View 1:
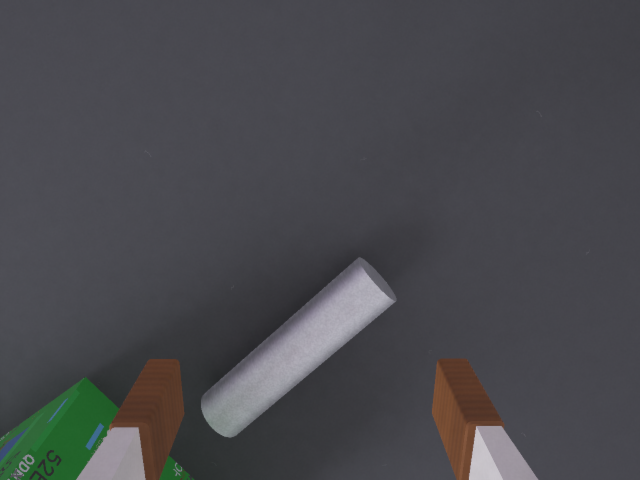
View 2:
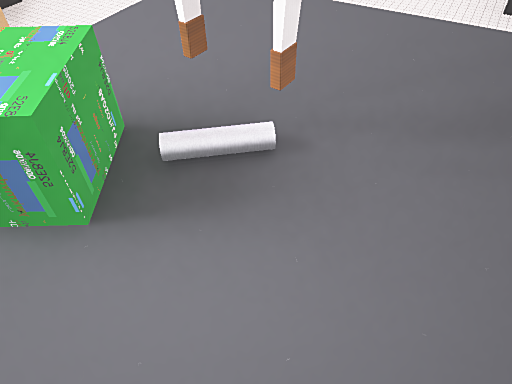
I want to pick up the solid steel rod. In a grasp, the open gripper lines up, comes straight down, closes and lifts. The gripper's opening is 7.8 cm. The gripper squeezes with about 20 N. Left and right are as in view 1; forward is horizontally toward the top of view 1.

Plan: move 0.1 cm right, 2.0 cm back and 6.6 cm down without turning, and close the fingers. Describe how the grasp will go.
It's held firmly, and lifts cleanly.

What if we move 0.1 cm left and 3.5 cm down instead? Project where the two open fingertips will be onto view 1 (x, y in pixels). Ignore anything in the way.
[203, 331] and [408, 331]

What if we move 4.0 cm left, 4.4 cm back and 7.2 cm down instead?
[145, 375] and [307, 375]

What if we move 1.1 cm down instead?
[191, 367] and [425, 366]
